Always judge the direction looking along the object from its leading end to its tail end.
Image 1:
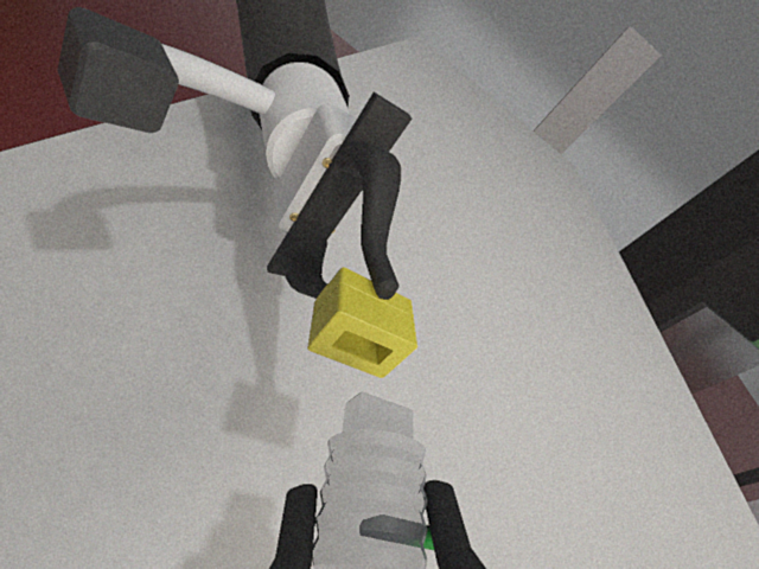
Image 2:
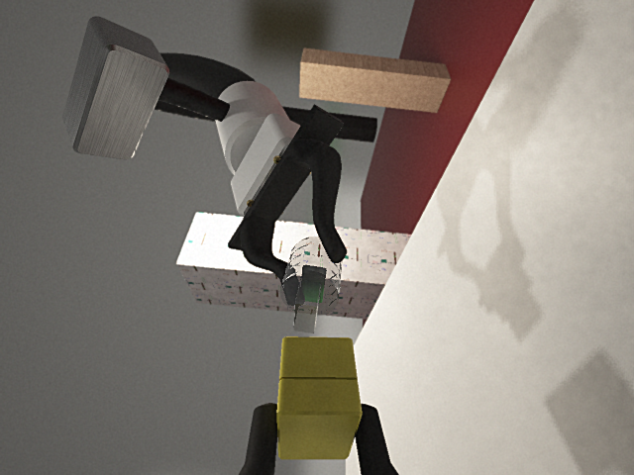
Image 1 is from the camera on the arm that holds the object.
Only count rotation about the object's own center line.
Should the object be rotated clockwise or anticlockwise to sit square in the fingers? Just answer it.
clockwise
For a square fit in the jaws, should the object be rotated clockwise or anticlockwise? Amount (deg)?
28.6° clockwise
